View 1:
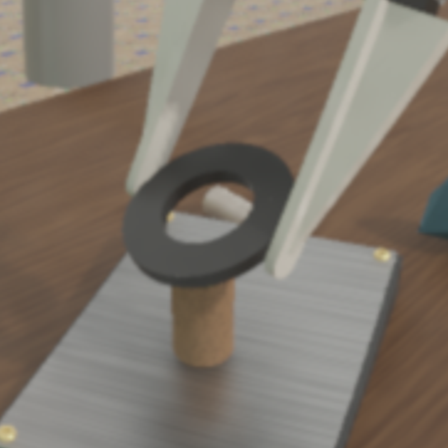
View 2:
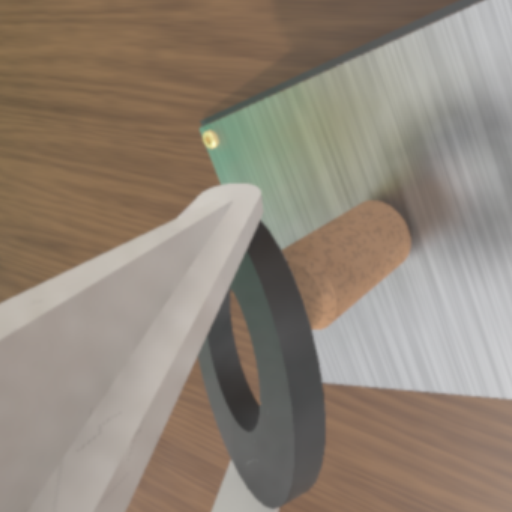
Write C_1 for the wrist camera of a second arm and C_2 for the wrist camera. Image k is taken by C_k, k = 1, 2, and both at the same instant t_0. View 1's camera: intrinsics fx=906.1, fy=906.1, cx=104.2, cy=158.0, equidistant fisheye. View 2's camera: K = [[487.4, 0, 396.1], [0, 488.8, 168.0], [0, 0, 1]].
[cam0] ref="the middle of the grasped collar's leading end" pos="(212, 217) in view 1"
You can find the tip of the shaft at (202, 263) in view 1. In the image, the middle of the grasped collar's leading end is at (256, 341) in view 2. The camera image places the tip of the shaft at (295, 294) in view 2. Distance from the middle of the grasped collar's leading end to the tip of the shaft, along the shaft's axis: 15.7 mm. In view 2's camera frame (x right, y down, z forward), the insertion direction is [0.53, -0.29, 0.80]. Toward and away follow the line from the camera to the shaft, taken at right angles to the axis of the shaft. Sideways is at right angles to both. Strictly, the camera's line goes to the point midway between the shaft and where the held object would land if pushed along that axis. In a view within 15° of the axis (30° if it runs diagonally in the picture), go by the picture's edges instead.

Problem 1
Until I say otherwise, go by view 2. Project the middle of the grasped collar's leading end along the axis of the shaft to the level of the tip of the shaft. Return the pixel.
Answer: (308, 302)

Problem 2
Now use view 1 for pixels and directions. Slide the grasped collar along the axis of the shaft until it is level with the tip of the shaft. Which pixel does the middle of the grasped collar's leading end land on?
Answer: (212, 258)

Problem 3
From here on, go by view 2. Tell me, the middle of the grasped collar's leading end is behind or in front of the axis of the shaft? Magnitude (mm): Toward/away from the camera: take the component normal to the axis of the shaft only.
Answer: 2.5 mm in front

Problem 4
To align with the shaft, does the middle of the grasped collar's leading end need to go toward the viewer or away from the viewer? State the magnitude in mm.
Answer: 2.5 mm away

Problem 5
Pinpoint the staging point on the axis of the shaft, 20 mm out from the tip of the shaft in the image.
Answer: (225, 343)

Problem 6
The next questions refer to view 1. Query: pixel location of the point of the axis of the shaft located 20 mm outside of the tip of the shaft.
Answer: (201, 210)

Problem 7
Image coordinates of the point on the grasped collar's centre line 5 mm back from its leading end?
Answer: (207, 206)

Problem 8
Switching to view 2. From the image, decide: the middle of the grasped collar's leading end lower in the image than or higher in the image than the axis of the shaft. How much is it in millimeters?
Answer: 3.3 mm lower

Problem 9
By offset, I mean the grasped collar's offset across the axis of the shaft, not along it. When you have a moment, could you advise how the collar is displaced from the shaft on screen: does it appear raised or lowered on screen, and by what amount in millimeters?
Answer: Lowered, 3.3 mm

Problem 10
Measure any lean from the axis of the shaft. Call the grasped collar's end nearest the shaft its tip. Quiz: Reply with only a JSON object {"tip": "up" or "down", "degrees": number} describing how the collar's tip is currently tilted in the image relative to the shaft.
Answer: {"tip": "down", "degrees": 18}

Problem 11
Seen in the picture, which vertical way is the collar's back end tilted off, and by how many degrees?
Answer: Up, 18°

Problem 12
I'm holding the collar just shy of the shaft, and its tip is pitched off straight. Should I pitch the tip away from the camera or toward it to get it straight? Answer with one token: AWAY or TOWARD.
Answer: AWAY

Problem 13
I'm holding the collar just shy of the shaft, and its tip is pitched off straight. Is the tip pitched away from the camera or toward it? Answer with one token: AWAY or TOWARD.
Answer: TOWARD

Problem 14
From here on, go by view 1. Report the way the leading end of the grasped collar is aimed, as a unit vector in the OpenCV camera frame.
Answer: [0.38, 0.71, 0.59]

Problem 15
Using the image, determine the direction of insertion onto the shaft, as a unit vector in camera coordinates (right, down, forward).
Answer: [0.07, 0.87, 0.48]

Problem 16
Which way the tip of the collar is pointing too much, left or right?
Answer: It points too much to the right.

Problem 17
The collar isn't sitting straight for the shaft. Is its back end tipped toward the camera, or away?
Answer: Toward
